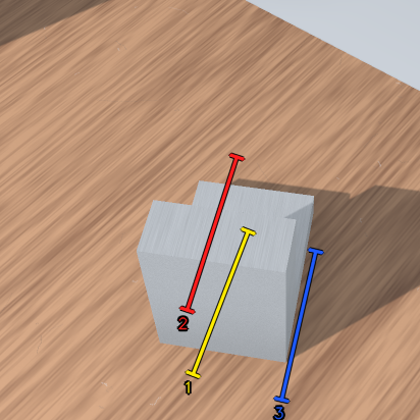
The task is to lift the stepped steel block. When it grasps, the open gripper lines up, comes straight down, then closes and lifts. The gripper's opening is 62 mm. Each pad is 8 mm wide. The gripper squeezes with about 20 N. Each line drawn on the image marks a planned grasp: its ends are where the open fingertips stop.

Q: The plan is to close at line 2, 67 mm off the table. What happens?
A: The fingers miss it, and close on air.
